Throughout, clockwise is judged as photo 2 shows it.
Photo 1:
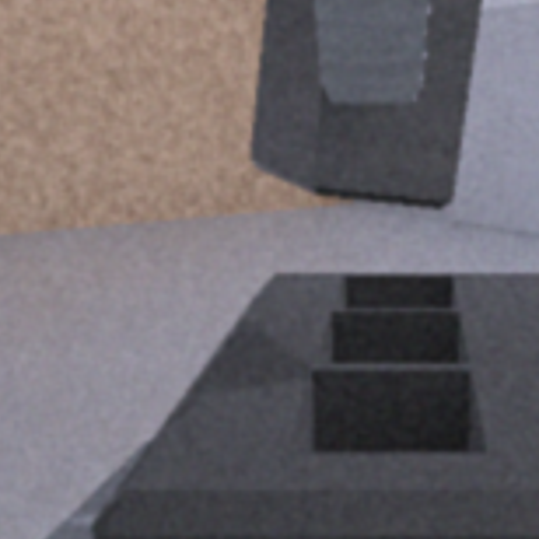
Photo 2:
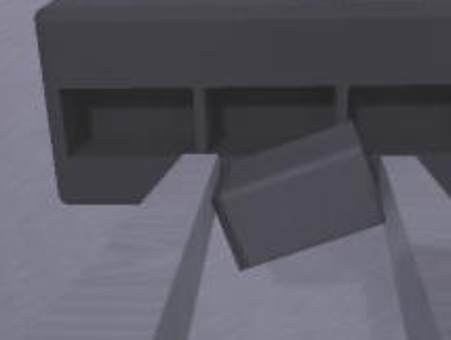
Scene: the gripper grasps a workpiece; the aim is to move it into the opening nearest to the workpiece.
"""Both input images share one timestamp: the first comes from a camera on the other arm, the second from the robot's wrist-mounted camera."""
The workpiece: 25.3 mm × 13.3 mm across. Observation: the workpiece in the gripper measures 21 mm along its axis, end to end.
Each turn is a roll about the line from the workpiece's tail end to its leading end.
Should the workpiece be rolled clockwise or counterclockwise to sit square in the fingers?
Clockwise
